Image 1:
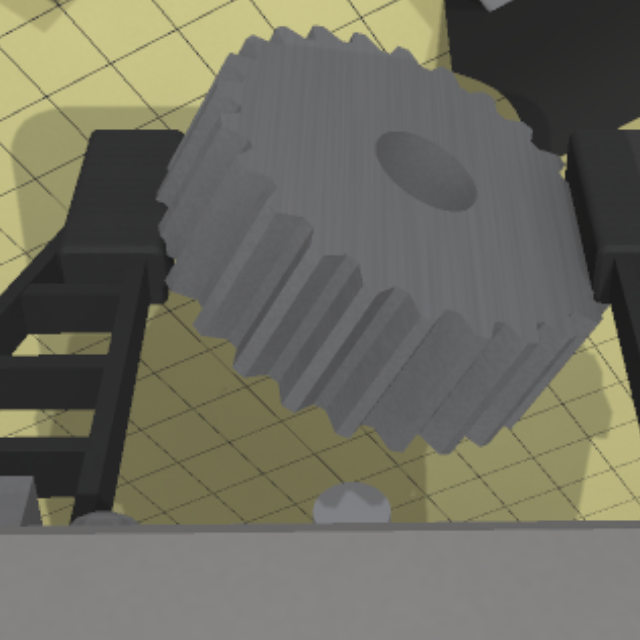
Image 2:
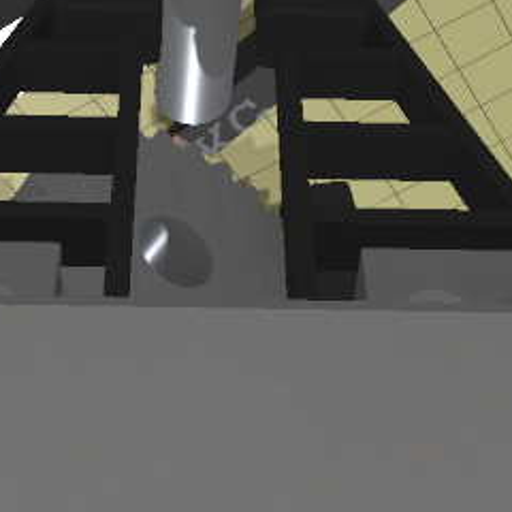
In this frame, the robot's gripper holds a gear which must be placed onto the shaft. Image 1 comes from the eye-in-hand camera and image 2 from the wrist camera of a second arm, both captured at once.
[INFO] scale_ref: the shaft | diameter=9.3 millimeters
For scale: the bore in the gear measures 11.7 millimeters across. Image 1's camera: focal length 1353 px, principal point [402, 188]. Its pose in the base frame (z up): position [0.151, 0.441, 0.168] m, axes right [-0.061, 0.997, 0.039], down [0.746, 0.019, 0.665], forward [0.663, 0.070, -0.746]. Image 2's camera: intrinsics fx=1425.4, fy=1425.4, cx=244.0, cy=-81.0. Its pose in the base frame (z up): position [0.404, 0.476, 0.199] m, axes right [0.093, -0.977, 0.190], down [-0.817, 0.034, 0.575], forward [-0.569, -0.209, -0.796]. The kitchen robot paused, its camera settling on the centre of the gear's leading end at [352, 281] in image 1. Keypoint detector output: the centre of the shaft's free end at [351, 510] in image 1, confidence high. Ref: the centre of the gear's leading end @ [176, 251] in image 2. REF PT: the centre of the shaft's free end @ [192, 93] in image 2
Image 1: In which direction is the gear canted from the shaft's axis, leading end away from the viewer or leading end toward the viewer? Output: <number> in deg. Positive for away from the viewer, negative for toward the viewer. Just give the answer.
3
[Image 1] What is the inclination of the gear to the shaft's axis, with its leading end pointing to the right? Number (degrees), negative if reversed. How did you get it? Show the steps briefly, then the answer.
Leading end at [352, 281]
10 mm back along its center line: [396, 214]
If it were straight, that would be at [351, 203]
The difference has a component of 45.3 px to the right
At about 9.75 px/mm, that's 45.3 / 9.75 = 4.6 mm
Its back end leans asin(4.6 / 10) = 27° that way, so its leading end points to the left
Answer: -27
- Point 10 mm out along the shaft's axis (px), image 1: [351, 449]
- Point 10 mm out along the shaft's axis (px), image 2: [188, 144]
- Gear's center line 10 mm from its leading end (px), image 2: [141, 293]
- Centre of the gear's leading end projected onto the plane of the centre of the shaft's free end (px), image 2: [190, 92]
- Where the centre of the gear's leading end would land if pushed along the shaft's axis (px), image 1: [353, 508]
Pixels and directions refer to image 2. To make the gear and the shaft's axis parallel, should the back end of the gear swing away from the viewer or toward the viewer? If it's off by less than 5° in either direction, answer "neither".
Away
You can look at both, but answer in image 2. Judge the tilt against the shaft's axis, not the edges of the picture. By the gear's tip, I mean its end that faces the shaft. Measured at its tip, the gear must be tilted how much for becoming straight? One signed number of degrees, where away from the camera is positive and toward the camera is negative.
-10°
